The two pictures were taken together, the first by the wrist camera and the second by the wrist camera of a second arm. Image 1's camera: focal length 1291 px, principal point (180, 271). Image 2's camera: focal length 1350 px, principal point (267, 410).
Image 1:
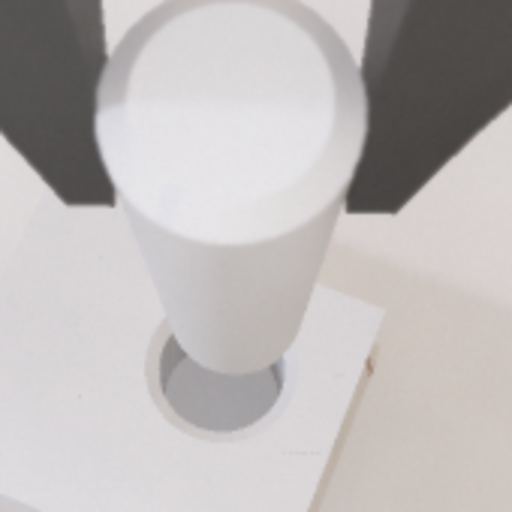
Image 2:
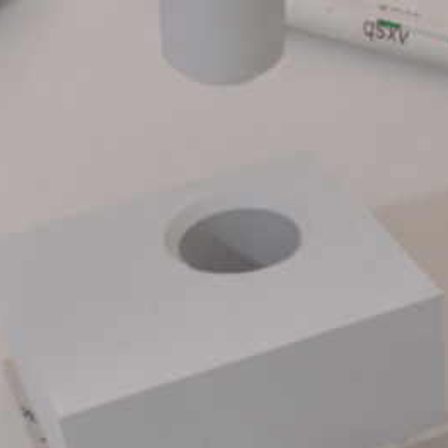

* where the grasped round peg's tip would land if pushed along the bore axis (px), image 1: (234, 362)
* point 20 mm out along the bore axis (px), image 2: (221, 102)
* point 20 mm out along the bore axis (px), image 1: (221, 326)
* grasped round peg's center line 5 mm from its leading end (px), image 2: (222, 26)
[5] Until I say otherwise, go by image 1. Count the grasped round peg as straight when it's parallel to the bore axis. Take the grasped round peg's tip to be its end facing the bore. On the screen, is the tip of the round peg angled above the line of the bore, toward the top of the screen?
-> Yes
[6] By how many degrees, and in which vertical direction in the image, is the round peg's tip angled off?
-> 8° up
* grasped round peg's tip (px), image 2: (223, 60)
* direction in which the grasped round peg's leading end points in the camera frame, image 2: [0.00, 0.68, 0.73]
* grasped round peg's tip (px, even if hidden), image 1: (235, 310)
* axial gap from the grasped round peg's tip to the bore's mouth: 25 mm
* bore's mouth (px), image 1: (221, 366)
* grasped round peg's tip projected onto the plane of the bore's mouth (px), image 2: (244, 223)
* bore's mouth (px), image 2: (238, 230)
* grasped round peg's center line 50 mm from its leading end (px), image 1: (233, 221)
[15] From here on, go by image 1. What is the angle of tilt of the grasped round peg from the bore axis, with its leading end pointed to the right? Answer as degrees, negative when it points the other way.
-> 1
